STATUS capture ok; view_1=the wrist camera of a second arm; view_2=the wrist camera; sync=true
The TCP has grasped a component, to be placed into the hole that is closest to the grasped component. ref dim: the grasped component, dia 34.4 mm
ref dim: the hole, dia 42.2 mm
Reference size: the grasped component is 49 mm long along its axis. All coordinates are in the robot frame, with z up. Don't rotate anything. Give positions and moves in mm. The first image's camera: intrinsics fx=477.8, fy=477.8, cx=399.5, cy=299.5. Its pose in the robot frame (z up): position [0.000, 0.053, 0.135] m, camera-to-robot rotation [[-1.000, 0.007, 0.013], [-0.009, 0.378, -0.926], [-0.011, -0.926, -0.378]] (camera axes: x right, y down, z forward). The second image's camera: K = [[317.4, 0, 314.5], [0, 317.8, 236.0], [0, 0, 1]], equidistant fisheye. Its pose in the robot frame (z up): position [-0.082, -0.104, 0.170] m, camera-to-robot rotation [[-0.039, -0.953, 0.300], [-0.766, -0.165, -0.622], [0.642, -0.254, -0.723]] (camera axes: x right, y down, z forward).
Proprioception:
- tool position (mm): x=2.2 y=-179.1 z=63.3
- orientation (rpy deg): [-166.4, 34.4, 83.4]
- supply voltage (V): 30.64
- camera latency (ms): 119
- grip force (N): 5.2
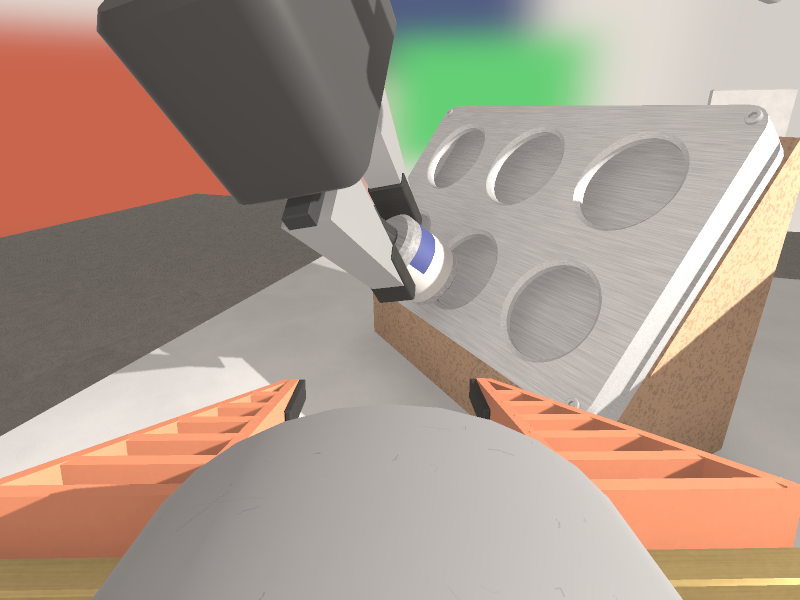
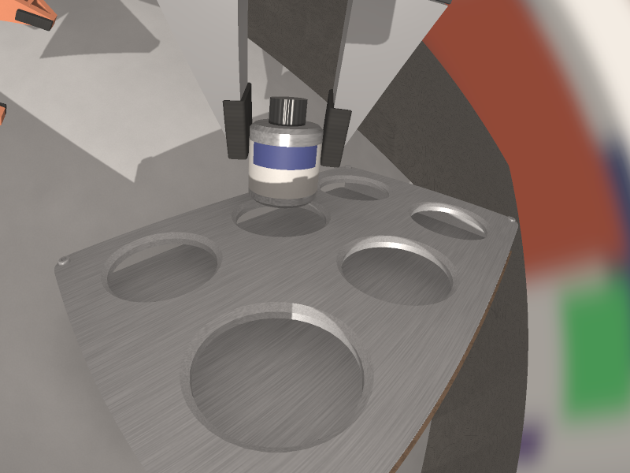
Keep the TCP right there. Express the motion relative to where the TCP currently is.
x=0.0 y=0.0 z=0.0
